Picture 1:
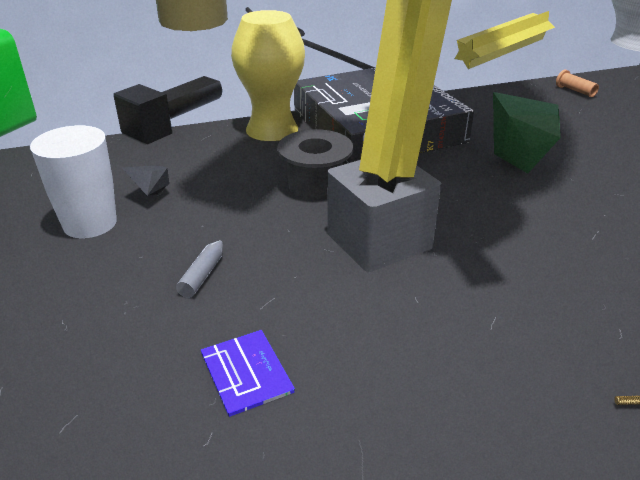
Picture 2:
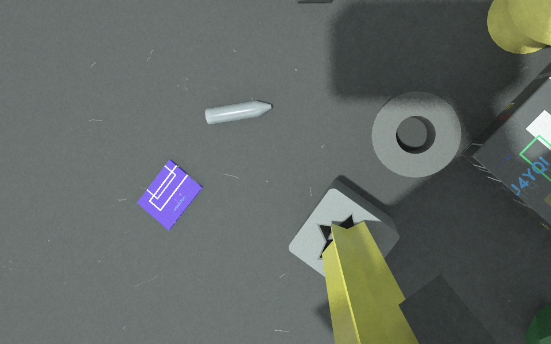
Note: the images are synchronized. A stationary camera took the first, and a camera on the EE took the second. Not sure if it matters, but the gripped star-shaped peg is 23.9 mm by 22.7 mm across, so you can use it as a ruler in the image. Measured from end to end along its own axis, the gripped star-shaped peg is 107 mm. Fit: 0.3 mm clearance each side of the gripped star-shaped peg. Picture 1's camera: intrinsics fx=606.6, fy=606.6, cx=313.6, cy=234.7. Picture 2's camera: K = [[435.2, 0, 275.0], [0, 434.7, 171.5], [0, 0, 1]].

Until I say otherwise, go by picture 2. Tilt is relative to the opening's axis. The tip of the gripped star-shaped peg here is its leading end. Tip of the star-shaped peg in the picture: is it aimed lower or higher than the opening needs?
higher

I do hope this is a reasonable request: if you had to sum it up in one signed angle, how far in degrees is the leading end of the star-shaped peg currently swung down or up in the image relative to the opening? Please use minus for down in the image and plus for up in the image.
+4°

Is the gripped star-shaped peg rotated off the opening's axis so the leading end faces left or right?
left

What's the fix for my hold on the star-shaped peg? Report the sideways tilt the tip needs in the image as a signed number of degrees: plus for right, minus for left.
7°

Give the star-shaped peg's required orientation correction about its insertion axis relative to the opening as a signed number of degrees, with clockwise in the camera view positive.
-16°

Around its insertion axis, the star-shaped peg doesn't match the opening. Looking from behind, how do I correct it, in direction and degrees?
Counter-clockwise by 16°
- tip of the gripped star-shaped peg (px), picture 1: (385, 170)
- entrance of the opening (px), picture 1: (383, 176)
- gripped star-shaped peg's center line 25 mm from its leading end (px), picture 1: (396, 116)
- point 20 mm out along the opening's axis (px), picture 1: (386, 135)
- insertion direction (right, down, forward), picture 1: [0.01, 0.81, 0.58]
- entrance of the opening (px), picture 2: (342, 242)
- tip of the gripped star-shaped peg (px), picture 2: (348, 243)
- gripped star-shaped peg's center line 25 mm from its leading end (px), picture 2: (355, 264)
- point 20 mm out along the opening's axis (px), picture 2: (341, 254)
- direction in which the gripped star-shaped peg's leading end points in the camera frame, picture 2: [0.05, -0.16, 0.98]
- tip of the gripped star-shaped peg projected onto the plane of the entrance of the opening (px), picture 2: (348, 242)
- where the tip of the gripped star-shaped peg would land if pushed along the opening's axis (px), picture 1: (385, 174)
